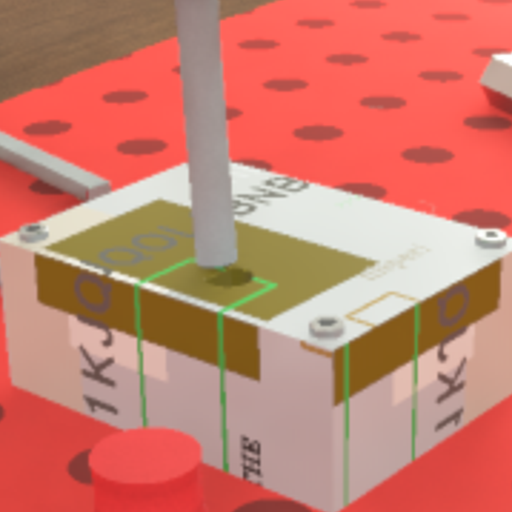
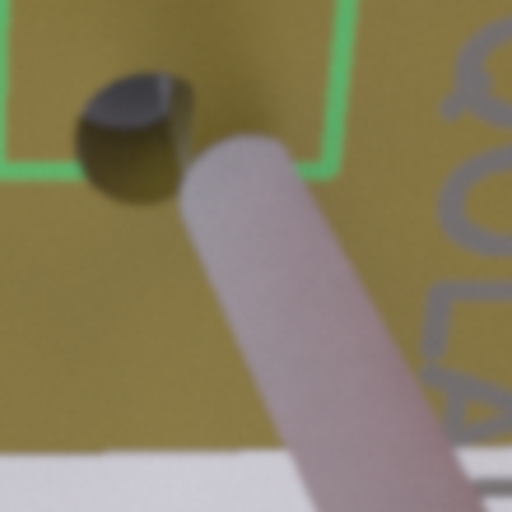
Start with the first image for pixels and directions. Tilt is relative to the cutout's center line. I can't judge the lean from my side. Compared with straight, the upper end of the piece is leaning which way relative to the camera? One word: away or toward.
away
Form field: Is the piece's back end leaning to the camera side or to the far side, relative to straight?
The back end leans 5.5° to the far side.
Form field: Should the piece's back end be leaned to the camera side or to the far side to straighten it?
The back end should be leaned 5.5° to the camera side.
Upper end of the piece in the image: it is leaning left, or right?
left
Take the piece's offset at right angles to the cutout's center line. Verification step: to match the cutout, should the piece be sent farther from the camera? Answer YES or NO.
NO
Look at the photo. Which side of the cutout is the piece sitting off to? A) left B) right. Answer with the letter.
A
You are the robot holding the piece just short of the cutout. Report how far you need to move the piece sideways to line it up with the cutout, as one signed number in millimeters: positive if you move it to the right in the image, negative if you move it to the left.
+2.4 mm
